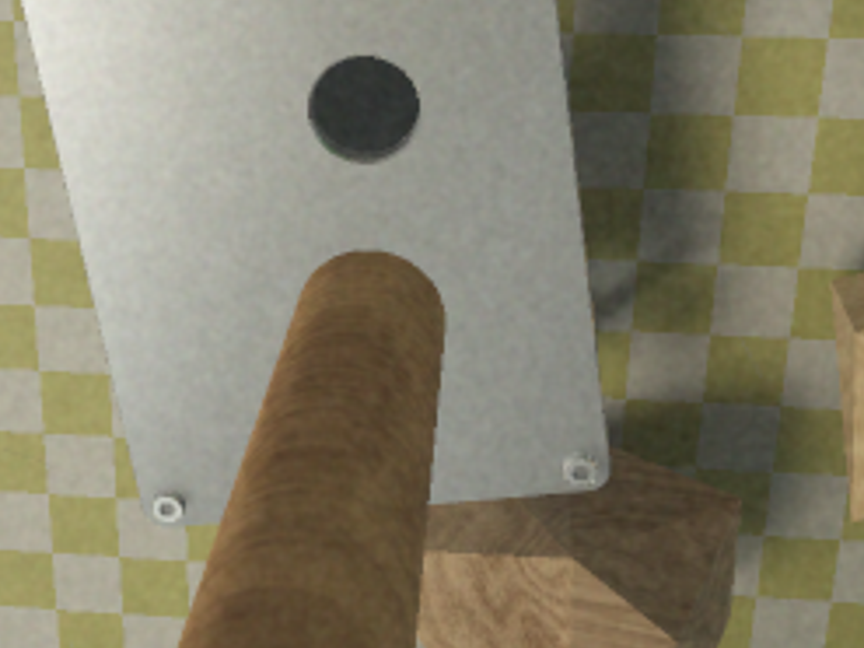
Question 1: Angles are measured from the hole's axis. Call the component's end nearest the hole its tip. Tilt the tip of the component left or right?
Left

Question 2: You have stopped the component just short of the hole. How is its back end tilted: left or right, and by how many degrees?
Left, 3°

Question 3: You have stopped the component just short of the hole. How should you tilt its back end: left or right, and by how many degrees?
Right, 3°

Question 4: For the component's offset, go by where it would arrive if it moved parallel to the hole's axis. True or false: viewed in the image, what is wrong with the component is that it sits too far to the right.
True
